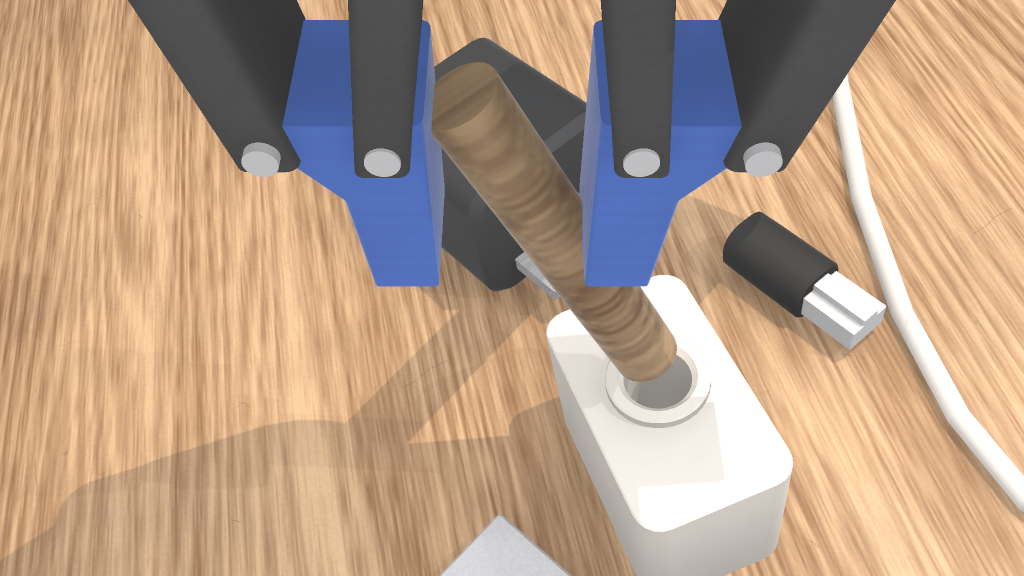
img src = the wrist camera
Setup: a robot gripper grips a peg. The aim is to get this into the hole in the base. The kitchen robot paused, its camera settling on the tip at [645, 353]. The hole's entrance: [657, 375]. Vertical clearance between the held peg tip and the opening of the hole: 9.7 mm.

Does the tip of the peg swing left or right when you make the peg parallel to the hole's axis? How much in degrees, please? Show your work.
Tip at [645, 353]
50 mm back along its center line: [529, 193]
If it were straight, that would be at [634, 173]
The difference has a component of 106.4 px left
At about 6.64 px/mm, that's 106.4 / 6.64 = 16.0 mm
Its rear end leans asin(16.0 / 50) = 19° that way, so its tip points right
Answer: Left, 19°
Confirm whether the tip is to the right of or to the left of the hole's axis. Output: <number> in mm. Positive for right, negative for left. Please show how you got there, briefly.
Tip at [645, 353], hole at [657, 375]
Gap along the axis ≈ 9.7 mm
Pushed straight in, it lands at [647, 379]
Its miss has a component of 9.9 px left
Scale that way ≈ 5.09 px/mm
Offset = 9.9 / 5.09 = 1.9 mm
Answer: -1.9
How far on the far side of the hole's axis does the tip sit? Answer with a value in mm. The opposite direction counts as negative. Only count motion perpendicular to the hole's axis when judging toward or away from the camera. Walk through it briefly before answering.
Tip at [645, 353], hole at [657, 375]
Gap along the axis ≈ 9.7 mm
Pushed straight in, it lands at [647, 379]
Its miss has a component of 3.2 px to the near side
Scale that way ≈ 4.35 px/mm
Offset = 3.2 / 4.35 = 0.7 mm
Answer: -0.7
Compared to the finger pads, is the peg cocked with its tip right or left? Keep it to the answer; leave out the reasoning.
Right
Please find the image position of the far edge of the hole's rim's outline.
[655, 346]
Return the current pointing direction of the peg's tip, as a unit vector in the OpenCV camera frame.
[0.46, 0.54, 0.71]
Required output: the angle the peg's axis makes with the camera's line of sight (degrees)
37°
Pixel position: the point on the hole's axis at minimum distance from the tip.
[656, 349]
